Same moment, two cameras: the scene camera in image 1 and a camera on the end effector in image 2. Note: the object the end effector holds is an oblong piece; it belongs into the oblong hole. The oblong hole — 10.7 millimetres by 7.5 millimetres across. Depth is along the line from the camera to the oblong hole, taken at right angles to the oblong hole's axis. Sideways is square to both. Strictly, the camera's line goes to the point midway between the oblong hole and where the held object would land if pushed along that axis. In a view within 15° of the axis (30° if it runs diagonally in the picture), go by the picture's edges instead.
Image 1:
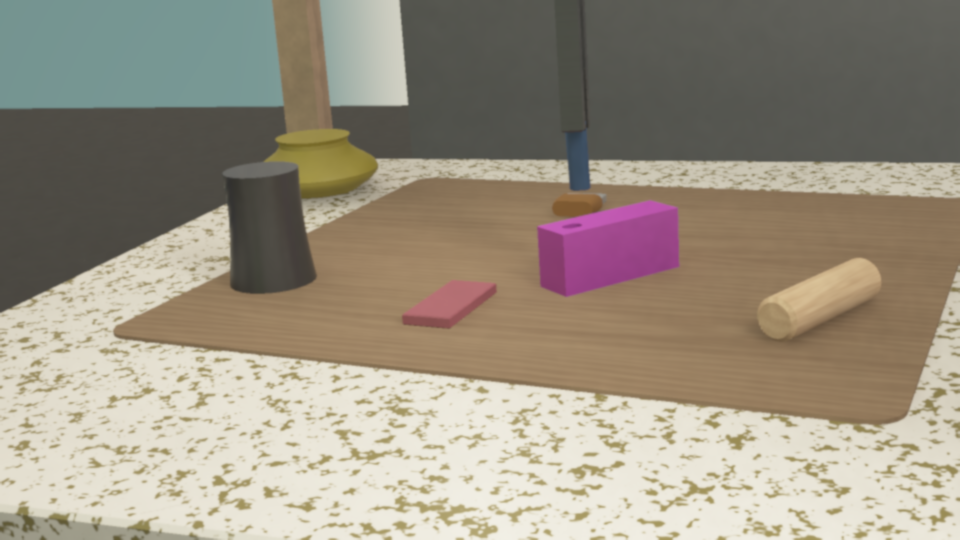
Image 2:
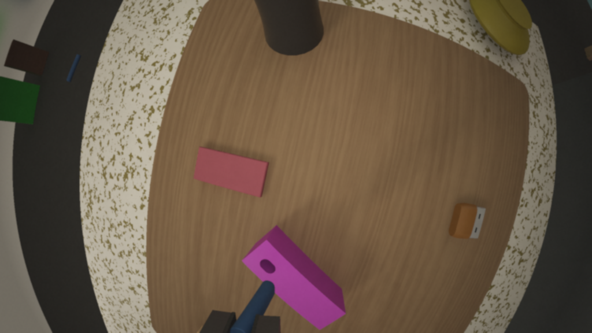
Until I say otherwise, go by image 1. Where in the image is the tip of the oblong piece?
(580, 188)

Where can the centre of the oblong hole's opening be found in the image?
(572, 225)

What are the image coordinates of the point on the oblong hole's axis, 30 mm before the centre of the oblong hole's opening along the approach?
(569, 166)

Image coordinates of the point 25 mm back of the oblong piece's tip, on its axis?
(576, 139)

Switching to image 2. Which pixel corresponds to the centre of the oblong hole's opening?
(267, 266)

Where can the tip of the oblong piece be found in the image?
(268, 288)

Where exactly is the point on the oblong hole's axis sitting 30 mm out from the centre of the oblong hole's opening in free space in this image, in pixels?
(254, 293)

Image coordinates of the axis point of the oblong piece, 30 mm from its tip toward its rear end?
(248, 321)

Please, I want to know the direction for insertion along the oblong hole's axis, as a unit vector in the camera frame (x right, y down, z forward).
[0.10, -0.02, 0.99]

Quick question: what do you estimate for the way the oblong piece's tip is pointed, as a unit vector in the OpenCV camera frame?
[0.17, 0.01, 0.99]

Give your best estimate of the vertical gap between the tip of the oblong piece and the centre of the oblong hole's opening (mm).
17.8 mm

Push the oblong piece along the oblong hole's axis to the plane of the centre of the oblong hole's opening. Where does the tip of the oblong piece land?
(274, 273)

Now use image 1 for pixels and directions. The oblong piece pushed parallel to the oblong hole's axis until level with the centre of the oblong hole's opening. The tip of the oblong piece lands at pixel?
(581, 223)

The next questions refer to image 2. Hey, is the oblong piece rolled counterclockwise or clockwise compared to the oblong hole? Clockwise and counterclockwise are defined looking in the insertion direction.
clockwise

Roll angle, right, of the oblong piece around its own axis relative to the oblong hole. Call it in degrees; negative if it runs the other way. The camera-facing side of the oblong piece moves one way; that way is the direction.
43

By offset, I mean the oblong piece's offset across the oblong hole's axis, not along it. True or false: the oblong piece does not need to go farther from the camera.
True

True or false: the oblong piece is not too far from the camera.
False

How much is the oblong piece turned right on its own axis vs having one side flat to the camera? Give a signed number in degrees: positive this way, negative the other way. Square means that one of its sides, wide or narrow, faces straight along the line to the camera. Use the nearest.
-26

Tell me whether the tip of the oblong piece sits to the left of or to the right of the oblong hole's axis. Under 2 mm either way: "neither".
right

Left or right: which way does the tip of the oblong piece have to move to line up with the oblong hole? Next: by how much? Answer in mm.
left, 5.6 mm

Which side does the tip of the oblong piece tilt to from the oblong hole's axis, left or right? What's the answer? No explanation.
right

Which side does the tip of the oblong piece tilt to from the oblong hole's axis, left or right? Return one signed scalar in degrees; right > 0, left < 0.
4

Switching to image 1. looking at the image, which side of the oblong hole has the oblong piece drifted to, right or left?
right
